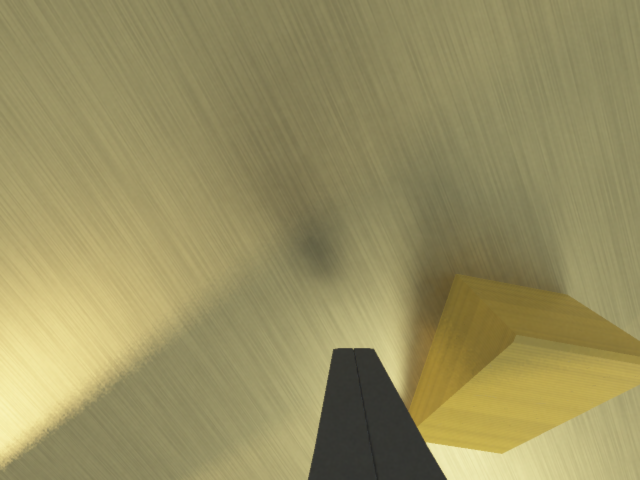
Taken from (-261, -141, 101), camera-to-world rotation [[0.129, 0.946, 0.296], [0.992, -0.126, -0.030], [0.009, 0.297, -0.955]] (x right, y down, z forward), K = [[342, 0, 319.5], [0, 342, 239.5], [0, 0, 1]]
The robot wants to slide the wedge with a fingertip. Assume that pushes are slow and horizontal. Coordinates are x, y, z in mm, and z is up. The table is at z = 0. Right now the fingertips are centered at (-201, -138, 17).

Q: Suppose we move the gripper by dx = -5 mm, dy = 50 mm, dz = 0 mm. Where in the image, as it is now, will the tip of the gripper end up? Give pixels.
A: (532, 317)

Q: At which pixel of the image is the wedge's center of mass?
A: (506, 368)

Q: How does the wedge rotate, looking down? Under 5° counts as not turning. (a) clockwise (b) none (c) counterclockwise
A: a
